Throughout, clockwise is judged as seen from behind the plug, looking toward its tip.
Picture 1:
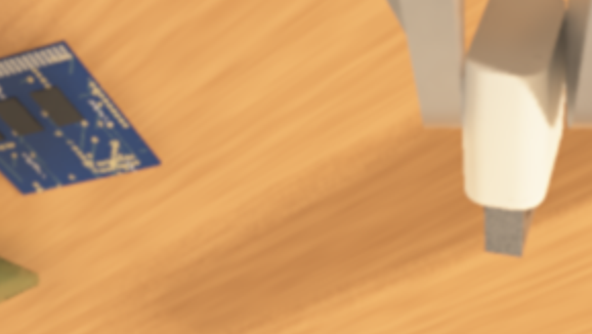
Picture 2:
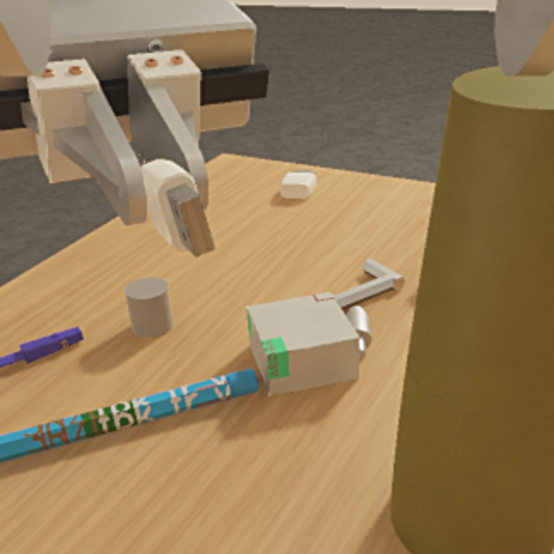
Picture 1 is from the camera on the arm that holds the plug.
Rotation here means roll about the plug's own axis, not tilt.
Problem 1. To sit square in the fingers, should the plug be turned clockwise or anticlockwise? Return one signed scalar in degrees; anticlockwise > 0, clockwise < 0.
+12.0
